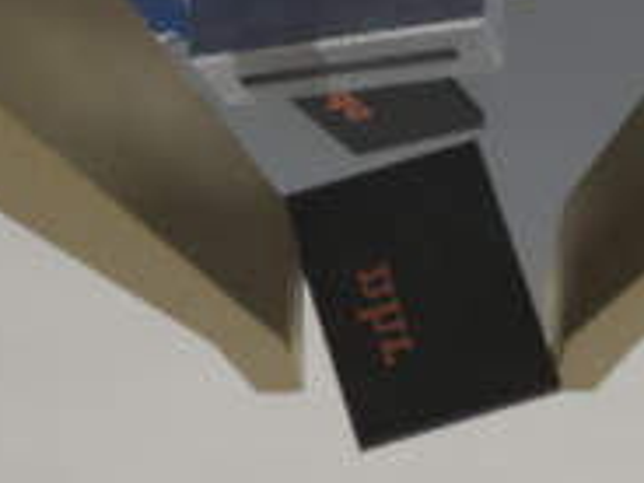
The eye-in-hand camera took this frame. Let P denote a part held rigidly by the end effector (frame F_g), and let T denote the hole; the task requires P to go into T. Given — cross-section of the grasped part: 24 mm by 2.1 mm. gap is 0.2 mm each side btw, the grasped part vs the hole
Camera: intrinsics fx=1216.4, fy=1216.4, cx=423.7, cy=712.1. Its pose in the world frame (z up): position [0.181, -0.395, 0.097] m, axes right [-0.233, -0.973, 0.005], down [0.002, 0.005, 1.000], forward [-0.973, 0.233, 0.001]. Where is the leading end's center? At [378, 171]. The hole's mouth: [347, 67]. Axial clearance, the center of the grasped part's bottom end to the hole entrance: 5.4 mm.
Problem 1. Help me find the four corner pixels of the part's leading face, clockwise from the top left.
[279, 195], [476, 136], [476, 147], [281, 206]
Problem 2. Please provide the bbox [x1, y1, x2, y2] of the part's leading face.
[279, 136, 476, 206]
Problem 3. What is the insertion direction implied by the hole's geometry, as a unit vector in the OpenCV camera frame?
[-0.01, -1.00, 0.00]
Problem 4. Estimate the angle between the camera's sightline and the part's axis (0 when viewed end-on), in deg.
58°
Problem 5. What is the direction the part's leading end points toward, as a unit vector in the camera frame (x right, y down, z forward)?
[-0.29, -0.94, 0.15]
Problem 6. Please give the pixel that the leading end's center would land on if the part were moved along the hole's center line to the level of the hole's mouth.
[378, 125]
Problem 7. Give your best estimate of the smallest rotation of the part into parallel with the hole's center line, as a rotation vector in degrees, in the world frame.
[-19, -5, 0]
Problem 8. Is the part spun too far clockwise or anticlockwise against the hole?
clockwise
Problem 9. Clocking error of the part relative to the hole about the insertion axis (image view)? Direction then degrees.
CW 13 deg
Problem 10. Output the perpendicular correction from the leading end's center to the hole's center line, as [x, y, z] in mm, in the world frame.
[13.0, -0.2, 0.0]
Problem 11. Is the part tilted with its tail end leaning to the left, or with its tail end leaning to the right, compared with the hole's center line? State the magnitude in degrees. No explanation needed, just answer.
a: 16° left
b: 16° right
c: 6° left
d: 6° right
b
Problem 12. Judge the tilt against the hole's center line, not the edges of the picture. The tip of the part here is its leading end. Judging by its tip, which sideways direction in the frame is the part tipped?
Left
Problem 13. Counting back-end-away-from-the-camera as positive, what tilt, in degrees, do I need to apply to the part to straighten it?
10 degrees
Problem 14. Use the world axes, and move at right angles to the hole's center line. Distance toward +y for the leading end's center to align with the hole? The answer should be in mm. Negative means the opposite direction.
0
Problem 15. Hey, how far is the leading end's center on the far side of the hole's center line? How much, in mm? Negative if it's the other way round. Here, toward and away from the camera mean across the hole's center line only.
13
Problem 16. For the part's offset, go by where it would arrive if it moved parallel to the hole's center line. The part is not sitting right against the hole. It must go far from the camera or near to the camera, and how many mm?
Near to the camera, by 13 mm.
